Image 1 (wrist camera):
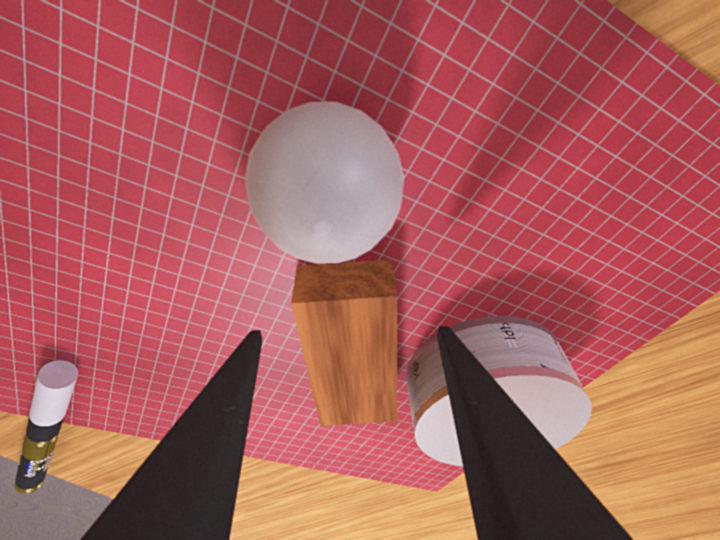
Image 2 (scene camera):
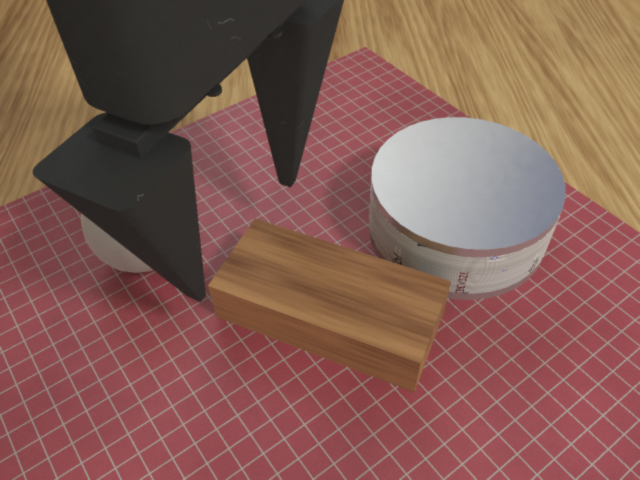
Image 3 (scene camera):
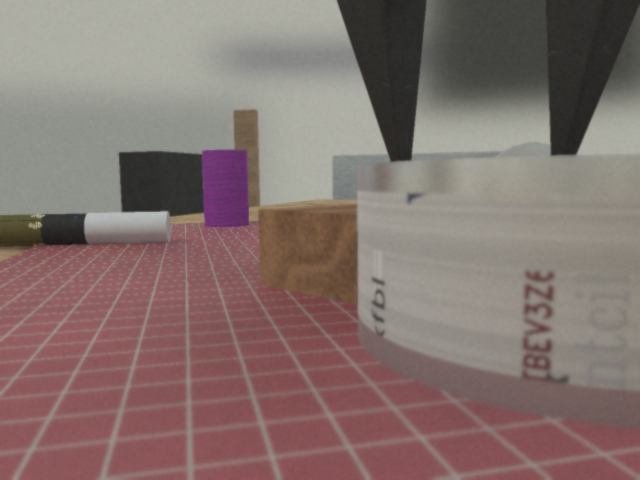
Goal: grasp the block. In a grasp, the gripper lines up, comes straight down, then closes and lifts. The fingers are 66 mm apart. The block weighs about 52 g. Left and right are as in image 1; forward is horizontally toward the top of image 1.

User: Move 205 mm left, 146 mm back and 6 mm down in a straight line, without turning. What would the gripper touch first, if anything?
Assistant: Nothing
